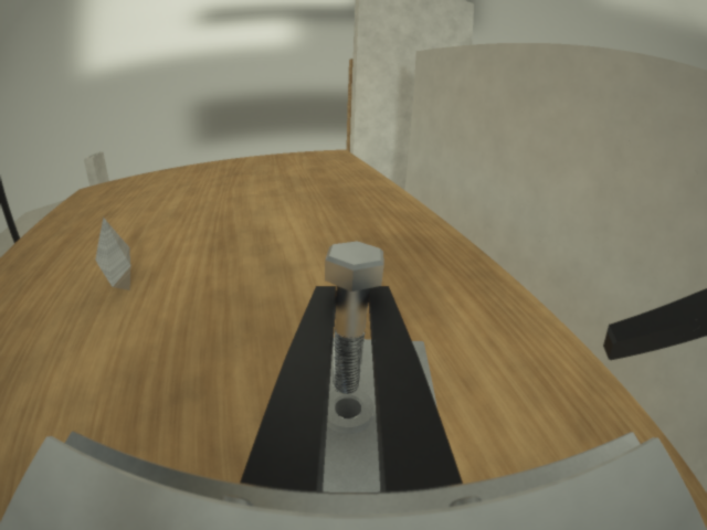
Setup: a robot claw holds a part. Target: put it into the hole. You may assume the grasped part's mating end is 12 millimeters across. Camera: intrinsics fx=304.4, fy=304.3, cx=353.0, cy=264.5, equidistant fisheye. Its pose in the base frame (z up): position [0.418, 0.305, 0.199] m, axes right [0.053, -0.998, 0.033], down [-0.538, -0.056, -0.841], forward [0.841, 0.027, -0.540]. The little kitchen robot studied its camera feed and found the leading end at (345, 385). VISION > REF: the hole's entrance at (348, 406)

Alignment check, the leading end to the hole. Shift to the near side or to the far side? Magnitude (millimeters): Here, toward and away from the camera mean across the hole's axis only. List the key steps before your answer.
Leading end at (345, 385), hole at (348, 406)
Gap along the axis ≈ 12.6 mm
Pushed straight in, it lands at (345, 402)
Its miss has a component of 4.2 px to the far side
Scale that way ≈ 1.6 px/mm
Offset = 4.2 / 1.6 = 2.6 mm
Answer: 2.6 mm to the near side
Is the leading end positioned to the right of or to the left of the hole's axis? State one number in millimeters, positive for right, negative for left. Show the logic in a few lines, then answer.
Leading end at (345, 385), hole at (348, 406)
Gap along the axis ≈ 12.6 mm
Pushed straight in, it lands at (345, 402)
Its miss has a component of 3.1 px left
Scale that way ≈ 2.11 px/mm
Offset = 3.1 / 2.11 = 1.5 mm
Answer: -1.5
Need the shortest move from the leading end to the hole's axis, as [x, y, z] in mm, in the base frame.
[-2.6, -1.6, 0.3]
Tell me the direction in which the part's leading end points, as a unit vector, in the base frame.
[-0.10, 0.03, -0.99]
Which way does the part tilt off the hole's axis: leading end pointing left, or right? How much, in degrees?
1 degree left
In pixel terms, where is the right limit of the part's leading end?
(358, 385)
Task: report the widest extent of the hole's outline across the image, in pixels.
27
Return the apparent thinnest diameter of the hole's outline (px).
20
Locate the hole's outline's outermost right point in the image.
(361, 406)
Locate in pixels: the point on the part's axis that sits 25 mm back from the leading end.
(348, 344)
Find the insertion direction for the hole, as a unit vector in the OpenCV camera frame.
[-0.04, 0.90, 0.43]
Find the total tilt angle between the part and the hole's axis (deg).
2
